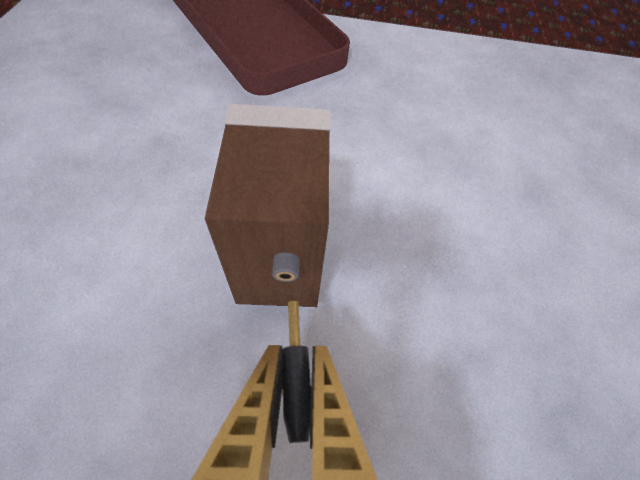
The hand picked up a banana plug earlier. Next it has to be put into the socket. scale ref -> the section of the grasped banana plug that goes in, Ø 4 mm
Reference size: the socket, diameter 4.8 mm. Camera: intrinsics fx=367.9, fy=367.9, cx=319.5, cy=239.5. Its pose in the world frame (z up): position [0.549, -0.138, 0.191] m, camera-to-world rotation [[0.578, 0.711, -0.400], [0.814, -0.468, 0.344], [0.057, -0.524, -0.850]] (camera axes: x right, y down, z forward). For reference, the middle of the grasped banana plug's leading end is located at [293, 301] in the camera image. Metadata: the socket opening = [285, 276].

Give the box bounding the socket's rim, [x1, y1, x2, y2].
[279, 273, 291, 279]

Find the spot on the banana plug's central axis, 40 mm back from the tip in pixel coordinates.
[297, 418]

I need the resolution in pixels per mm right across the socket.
2.6

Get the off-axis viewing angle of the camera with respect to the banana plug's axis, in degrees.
68°

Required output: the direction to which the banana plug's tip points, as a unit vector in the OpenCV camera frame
[-0.08, -0.85, 0.52]

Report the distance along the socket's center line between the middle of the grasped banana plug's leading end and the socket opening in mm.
9.1 mm

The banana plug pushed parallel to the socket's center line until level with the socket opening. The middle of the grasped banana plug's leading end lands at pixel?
[294, 279]

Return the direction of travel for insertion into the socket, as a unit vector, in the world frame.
[-0.80, 0.59, 0.00]

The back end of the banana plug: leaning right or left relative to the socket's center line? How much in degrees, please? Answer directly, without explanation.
Right, 5°

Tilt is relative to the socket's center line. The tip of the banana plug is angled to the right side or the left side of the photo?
It is angled to the left side.

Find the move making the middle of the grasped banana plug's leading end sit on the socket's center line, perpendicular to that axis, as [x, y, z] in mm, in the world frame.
[-2.1, -2.8, 2.5]

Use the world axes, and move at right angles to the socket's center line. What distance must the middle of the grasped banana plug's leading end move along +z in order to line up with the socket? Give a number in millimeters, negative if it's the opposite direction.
2.5

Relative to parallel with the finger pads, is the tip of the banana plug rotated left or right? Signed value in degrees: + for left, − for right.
5

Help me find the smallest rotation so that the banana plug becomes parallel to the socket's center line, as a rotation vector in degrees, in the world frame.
[0, 0, -5]

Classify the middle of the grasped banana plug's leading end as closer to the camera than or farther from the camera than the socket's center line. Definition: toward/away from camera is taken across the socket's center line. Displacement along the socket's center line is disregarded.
Farther

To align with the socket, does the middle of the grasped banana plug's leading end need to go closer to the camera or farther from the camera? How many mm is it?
Closer, 2.3 mm
